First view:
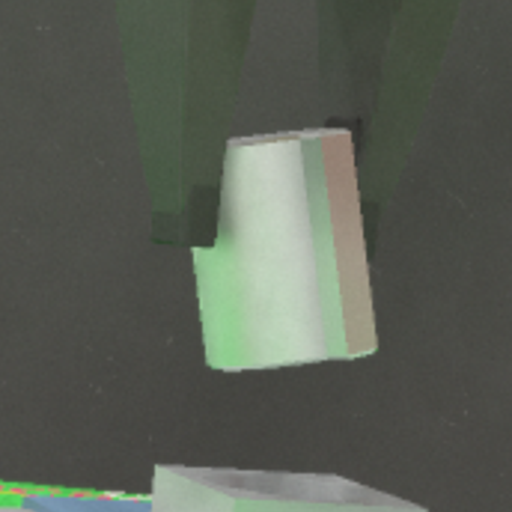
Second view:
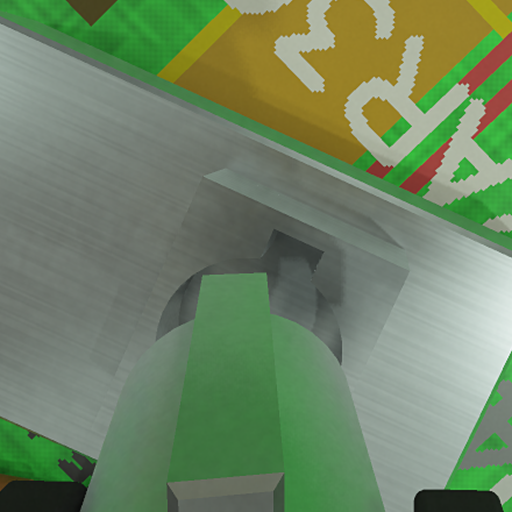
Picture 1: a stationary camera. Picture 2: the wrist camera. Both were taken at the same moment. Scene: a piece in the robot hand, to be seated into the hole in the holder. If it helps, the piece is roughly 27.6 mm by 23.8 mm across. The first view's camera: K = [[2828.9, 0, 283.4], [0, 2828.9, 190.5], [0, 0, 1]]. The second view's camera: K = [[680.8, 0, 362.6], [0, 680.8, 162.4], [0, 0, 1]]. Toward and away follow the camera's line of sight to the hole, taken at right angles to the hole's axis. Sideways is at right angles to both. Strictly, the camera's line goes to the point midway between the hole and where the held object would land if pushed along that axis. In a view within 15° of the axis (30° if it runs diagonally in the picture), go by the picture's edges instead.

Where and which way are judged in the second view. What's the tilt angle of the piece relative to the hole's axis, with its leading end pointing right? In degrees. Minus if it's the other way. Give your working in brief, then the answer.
Leading end at (237, 416)
10 mm back along its center line: (236, 477)
If it were straight, that would be at (214, 465)
The difference has a component of 24.8 px right
At about 11.23 px/mm, that's 24.8 / 11.23 = 2.2 mm
Its rear end leans asin(2.2 / 10) = 13° that way, so its leading end points left
Final answer: -13
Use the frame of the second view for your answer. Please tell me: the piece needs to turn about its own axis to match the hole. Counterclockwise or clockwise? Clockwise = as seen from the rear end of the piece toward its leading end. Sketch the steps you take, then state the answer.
Across its leading end, its midline runs from (124, 424) to (344, 408)
Matched to the hole, that would run from (132, 382) to (334, 447)
So it's rolled about 24° counterclockwise
Final answer: clockwise
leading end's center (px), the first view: (287, 357)
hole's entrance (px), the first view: (287, 486)
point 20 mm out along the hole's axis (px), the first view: (300, 351)
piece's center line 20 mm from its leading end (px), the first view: (270, 223)
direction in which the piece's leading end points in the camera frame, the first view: [0.12, 0.99, 0.05]
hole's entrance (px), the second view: (248, 350)
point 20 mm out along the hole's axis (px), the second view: (212, 418)
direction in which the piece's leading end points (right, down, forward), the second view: [-0.17, -0.19, 0.97]
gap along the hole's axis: 19.1 mm
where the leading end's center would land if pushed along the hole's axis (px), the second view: (266, 352)
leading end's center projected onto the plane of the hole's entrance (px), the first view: (275, 486)
